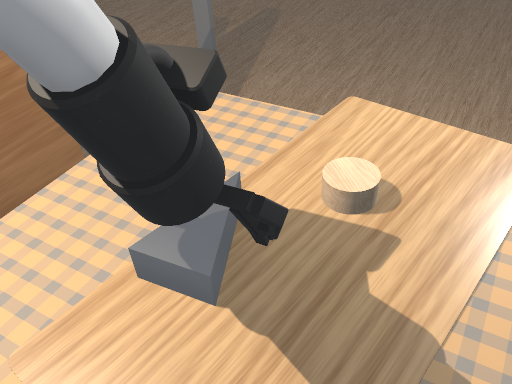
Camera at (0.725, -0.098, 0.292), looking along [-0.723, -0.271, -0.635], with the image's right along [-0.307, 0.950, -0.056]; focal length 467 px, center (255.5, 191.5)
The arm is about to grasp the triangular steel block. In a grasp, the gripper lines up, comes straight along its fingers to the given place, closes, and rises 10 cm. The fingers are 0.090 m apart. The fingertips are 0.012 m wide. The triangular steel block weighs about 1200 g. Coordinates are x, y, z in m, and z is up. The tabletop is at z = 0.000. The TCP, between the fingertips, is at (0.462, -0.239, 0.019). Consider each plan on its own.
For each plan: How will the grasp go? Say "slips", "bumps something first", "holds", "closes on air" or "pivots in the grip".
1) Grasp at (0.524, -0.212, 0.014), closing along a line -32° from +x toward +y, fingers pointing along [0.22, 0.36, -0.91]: slips
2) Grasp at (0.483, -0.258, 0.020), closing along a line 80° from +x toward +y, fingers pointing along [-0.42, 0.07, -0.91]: bumps something first
